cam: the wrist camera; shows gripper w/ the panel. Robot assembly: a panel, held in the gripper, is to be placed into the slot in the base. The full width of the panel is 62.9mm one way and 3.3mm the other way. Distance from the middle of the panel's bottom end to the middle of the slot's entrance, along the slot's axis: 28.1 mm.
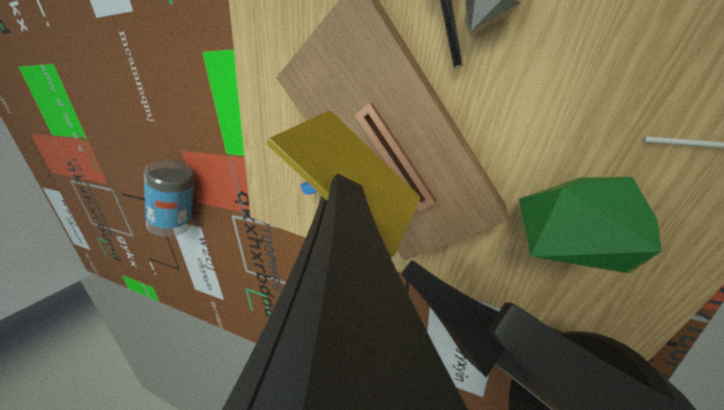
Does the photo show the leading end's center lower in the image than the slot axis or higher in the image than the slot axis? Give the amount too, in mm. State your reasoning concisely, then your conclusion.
Leading end at (374, 156), slot at (395, 159)
Gap along the axis ≈ 28.1 mm
Pushed straight in, it lands at (391, 144)
Its miss has a component of 14.7 px up in the image
Scale that way ≈ 1.64 px/mm
Offset = 14.7 / 1.64 = 9.0 mm
Answer: higher, 9.0 mm

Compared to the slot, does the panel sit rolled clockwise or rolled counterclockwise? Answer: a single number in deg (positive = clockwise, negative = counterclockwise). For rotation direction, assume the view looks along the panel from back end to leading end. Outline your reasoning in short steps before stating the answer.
Across its leading end, its midline runs from (328, 112) to (418, 198)
Matched to the slot, that would run from (335, 103) to (410, 204)
So it's rolled about 11° counterclockwise
Answer: -11

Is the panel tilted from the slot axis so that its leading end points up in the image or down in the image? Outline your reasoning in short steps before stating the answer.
Leading end at (374, 156)
20 mm back along its center line: (358, 172)
If it were straight, that would be at (358, 167)
The difference has a component of 5.0 px down in the image
At about 2.15 px/mm, that's 5.0 / 2.15 = 2.3 mm
Its back end leans asin(2.3 / 20) = 7° that way, so its leading end points up in the image
Answer: up

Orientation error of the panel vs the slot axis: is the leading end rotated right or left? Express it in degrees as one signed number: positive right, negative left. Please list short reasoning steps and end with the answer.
Leading end at (374, 156)
20 mm back along its center line: (358, 172)
If it were straight, that would be at (358, 167)
The difference has a component of 0.3 px right
At about 2.07 px/mm, that's 0.3 / 2.07 = 0.1 mm
Its back end leans asin(0.1 / 20) = 0° that way
Answer: 0
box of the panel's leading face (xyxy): [327, 109, 420, 200]
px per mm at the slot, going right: 1.6
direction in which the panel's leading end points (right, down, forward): [0.37, -0.49, 0.79]
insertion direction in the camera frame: [0.38, -0.38, 0.84]
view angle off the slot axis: 23°
